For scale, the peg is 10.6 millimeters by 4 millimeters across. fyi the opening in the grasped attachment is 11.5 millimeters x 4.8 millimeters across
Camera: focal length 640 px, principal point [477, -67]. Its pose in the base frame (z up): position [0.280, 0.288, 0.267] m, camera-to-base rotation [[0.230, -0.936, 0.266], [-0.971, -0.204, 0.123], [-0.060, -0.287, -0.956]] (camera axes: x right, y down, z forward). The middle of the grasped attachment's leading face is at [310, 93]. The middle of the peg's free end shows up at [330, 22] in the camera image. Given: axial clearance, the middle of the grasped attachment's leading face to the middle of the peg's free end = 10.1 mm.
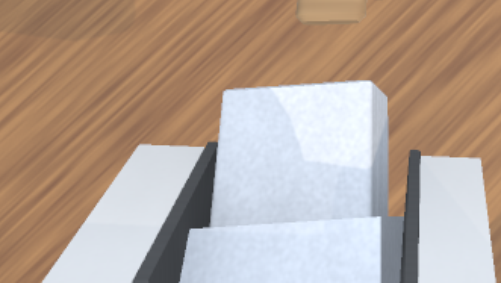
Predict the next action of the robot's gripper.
Shift the grasped attachment 2.2 mm to the right and 3.1 mm toward the viewer. Then push it straight on.

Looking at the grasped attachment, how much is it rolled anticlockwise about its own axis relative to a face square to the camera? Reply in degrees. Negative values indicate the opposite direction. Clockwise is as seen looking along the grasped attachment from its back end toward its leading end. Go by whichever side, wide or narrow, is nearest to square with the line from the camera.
16

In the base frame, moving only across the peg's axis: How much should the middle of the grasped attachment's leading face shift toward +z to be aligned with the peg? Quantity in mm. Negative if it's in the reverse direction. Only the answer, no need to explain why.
2.3

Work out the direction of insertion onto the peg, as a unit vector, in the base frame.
[0.96, 0.26, -0.12]

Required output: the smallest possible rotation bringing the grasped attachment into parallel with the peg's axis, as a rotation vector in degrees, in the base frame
[0, 0, -2]

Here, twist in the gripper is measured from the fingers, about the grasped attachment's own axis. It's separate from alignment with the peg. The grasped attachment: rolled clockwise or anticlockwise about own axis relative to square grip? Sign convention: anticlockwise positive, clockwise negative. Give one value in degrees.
9
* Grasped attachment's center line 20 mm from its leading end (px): [303, 242]
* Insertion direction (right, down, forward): [-0.03, -0.91, 0.40]
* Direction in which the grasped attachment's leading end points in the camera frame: [-0.06, -0.91, 0.41]
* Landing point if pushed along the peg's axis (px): [315, 27]
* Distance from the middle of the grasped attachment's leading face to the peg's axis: 3.7 mm
